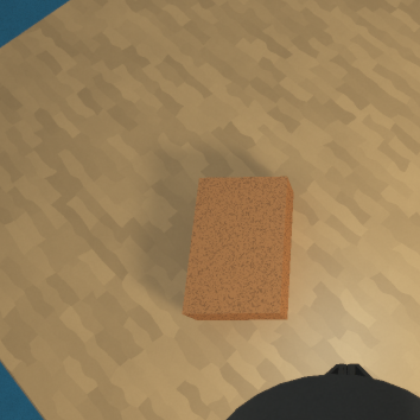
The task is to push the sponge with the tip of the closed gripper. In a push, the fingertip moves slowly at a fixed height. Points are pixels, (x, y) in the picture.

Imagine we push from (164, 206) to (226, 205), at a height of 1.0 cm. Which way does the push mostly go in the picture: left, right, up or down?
right

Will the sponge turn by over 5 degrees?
Yes
